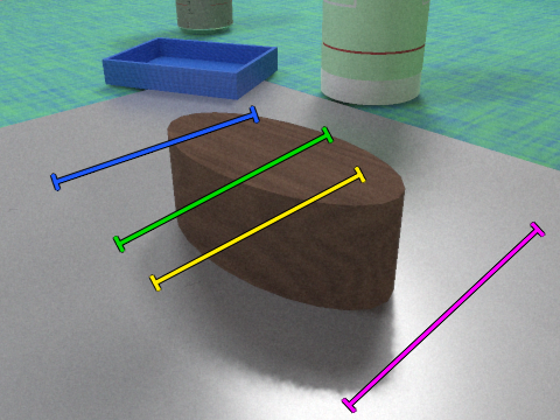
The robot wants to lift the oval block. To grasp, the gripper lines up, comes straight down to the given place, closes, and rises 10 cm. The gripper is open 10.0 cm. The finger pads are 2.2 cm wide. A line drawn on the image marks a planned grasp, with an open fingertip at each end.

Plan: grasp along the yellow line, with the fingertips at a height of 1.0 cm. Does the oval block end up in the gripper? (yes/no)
yes
